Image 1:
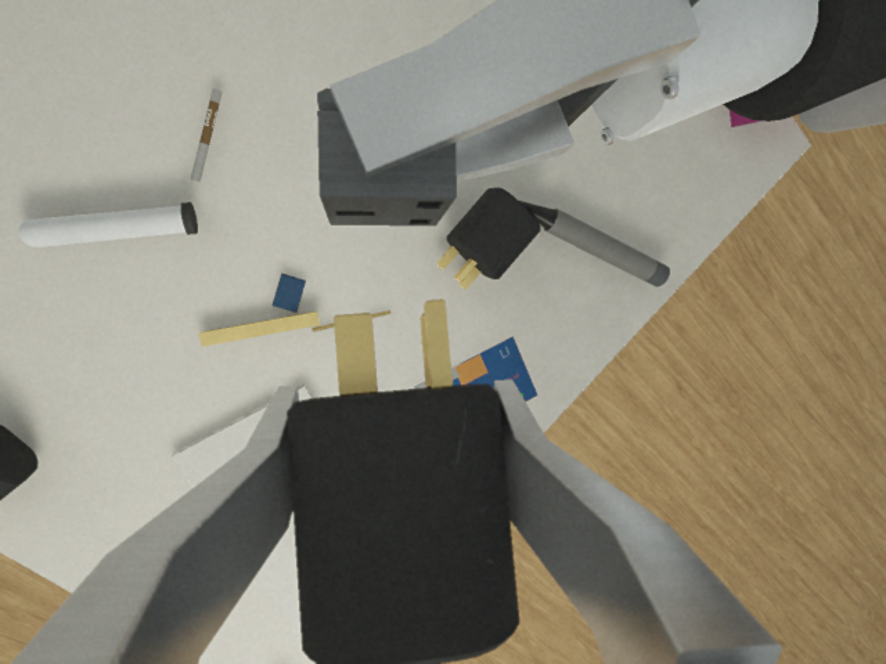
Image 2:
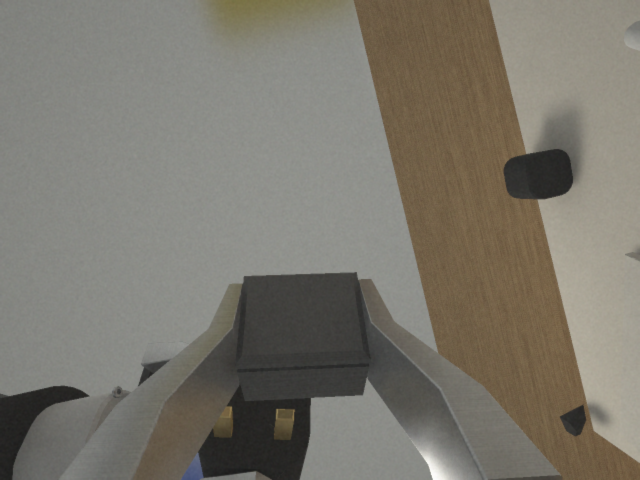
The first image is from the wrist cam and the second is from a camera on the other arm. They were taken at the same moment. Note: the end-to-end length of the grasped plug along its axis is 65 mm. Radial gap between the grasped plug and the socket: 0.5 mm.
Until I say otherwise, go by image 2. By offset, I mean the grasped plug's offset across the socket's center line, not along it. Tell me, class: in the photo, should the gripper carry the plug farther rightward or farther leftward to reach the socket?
It should carry it farther rightward.
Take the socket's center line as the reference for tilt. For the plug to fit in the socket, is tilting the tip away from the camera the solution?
No
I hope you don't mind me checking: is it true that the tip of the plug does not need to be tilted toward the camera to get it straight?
No
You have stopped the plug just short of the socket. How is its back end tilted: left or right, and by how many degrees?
Left, 7°
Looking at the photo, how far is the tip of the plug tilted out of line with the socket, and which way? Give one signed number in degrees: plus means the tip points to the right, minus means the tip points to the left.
7°
